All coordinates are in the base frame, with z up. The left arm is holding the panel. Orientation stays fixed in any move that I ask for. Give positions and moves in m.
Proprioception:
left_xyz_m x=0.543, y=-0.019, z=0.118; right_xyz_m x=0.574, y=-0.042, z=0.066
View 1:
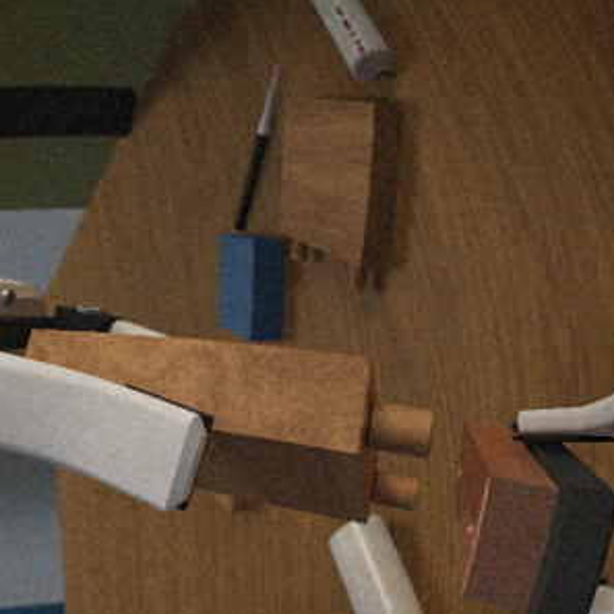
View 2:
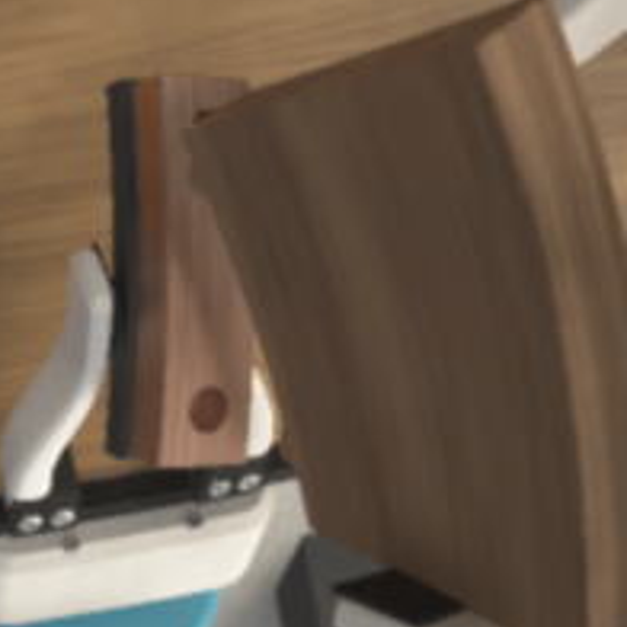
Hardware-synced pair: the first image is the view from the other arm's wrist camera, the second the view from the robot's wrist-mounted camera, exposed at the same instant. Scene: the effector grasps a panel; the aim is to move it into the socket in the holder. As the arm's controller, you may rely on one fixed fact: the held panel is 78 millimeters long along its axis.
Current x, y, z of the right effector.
x=0.574, y=-0.042, z=0.066
